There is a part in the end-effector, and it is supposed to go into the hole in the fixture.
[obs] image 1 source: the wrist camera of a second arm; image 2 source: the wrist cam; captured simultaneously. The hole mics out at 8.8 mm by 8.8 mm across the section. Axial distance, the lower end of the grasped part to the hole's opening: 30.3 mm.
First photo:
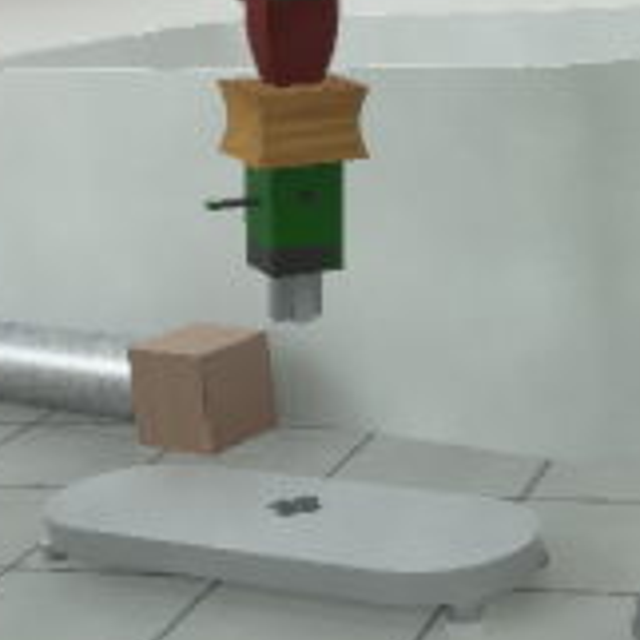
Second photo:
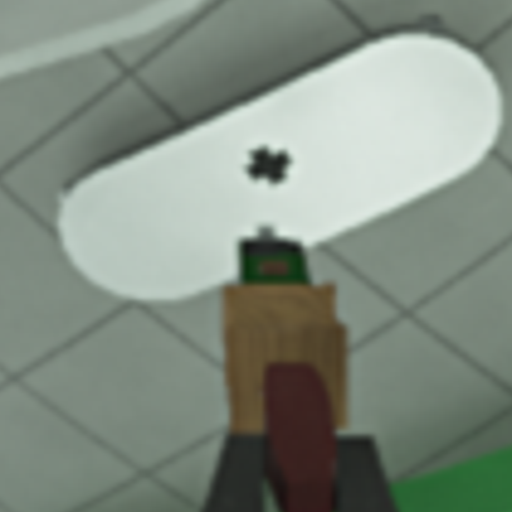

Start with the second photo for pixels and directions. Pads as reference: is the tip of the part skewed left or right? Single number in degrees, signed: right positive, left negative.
-6
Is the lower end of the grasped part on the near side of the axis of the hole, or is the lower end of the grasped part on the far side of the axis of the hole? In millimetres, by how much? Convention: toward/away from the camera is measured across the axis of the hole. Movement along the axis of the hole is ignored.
near side, 3 mm
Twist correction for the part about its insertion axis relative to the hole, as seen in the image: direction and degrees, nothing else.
counterclockwise 31°
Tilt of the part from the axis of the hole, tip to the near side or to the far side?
far side
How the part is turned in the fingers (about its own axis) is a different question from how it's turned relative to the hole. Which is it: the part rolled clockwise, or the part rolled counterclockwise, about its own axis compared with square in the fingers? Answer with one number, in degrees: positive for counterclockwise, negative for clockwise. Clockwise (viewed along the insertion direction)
0
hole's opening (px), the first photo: [295, 506]
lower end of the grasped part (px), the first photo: [295, 316]
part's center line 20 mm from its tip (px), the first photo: [293, 189]
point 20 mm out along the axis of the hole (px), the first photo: [282, 385]
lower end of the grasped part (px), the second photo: [265, 244]
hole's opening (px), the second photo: [268, 165]
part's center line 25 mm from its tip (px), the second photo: [279, 335]
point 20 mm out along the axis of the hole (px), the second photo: [266, 226]
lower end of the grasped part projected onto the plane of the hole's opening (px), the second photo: [268, 149]
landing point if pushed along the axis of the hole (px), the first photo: [315, 501]
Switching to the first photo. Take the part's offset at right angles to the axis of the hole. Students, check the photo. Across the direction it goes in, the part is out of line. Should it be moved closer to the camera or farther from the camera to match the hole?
Closer
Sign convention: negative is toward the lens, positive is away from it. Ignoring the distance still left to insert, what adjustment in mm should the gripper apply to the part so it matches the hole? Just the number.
-1
